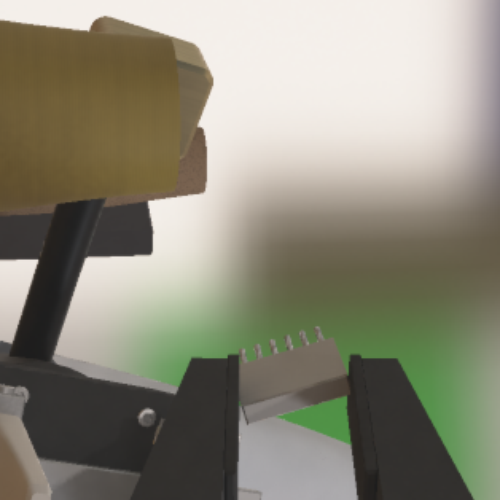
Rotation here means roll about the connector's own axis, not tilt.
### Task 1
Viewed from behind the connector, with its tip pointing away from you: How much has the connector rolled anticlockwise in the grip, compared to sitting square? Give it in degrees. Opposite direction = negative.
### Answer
15

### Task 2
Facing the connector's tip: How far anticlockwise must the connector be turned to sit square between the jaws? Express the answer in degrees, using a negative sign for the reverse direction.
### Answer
15

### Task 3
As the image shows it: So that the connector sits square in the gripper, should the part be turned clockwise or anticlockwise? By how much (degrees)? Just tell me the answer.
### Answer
Clockwise, 15 deg

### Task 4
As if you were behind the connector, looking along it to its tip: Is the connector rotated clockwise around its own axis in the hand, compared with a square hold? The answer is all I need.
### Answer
No
